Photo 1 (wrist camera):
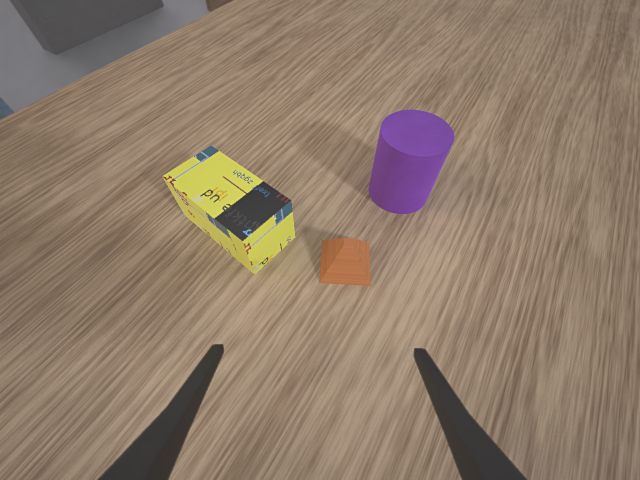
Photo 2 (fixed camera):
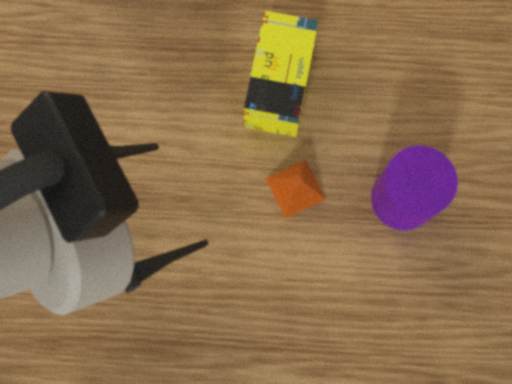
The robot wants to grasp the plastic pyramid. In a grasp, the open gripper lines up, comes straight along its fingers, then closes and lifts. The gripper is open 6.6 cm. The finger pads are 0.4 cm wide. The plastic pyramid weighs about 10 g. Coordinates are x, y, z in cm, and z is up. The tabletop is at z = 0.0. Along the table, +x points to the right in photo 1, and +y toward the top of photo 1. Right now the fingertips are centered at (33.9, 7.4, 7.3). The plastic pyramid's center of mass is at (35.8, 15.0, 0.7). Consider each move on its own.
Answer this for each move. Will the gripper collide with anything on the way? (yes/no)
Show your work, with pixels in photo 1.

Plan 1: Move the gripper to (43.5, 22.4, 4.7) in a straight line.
Path of the gripper's tip: (318, 350) to (457, 135)
Height above the table: 7.3 cm to 4.7 cm
After 15.0 cm, a finger hits the cylinder at (392, 152).
Answer: yes

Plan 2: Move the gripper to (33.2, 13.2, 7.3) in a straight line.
Path of the gripper's tip: (318, 350) to (301, 217)
Height above the table: 7.3 cm to 7.3 cm
Nothing is in the way.
Answer: no

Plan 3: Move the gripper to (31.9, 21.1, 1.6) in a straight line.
Path of the gripper's tip: (318, 350) to (291, 179)
Height above the table: 7.3 cm to 1.6 cm
After 8.4 cm, a finger hits the box at (236, 226).
Answer: yes
